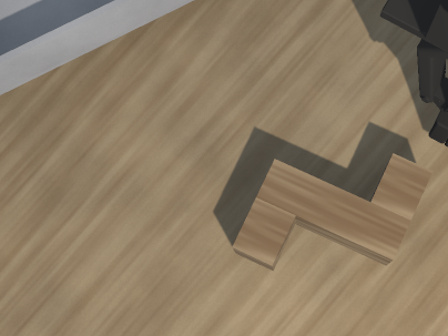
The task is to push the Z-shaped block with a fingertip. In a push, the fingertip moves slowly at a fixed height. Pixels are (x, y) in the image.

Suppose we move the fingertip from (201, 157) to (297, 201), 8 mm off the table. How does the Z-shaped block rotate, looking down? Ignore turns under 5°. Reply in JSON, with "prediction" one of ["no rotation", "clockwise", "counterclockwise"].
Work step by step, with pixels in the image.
In the image, it goes mostly right.
The center of mass is at (331, 213).
The push's line passes through the center of mass.
Pushing right, through the center of mass, slides it with almost no turn.
Answer: {"prediction": "no rotation"}
